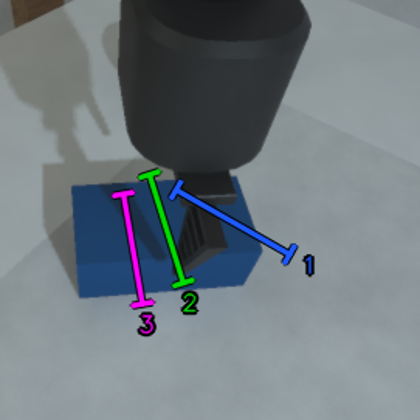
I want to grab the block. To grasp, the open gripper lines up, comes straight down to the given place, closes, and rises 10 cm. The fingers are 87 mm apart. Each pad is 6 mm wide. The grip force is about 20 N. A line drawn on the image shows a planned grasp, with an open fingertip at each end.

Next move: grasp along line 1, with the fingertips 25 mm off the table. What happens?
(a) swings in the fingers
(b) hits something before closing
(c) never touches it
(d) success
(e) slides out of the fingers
e
